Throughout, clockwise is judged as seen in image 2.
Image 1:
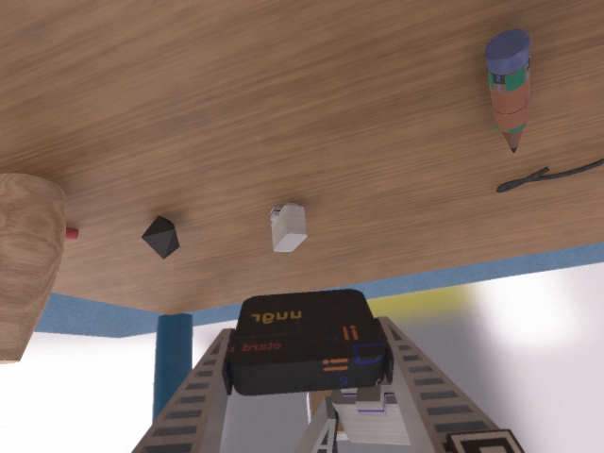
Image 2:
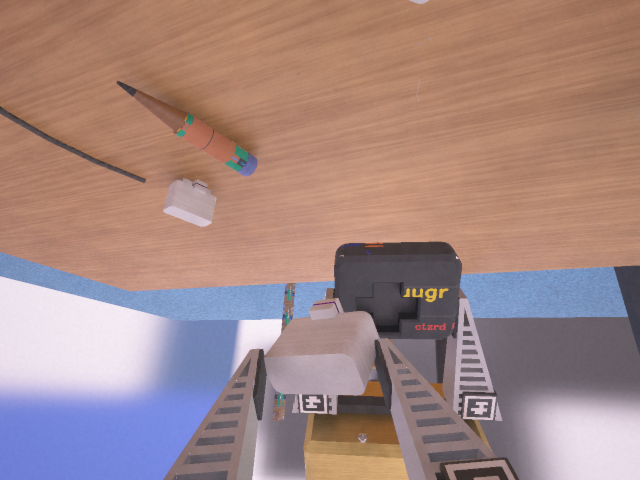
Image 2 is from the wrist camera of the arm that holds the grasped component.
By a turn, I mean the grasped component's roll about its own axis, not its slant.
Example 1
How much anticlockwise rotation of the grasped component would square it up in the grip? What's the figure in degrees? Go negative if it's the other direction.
-19
